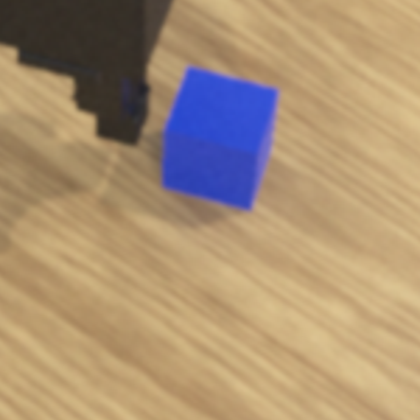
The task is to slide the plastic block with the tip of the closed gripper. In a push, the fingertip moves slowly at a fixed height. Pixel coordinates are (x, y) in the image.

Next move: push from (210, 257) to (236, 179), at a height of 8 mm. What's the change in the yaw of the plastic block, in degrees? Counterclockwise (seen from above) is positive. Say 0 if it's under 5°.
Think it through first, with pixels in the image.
In the image, it goes mostly up.
The center of mass is at (219, 139). Projected to the push's height, it's at (218, 155).
The push's line passes right of the center of mass.
Pushing up, right of the center of mass, turns it counterclockwise.
Answer: 24
